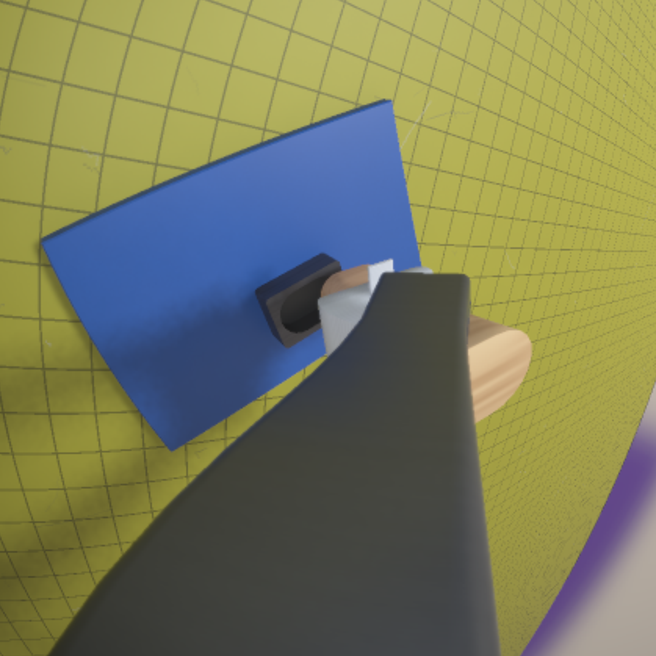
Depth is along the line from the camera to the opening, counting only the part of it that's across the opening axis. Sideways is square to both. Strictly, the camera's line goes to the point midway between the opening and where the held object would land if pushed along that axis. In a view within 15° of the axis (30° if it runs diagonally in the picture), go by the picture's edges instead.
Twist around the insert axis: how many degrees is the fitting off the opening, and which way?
9°, clockwise
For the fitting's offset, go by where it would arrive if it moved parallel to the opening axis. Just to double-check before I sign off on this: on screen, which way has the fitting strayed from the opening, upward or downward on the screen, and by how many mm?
Upward, 10 mm
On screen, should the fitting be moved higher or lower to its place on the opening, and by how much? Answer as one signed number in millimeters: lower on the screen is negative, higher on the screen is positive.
-10 mm
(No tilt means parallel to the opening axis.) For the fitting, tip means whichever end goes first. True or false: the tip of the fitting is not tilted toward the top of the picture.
False
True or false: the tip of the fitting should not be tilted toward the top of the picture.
True
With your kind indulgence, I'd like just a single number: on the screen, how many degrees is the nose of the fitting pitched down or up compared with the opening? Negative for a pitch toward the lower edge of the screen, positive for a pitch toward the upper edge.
+8°
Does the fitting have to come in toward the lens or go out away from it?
in
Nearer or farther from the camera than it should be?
farther
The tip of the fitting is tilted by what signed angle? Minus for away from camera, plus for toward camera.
-4°
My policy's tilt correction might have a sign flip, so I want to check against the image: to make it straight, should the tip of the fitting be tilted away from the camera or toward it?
The tip should be tilted toward the camera.
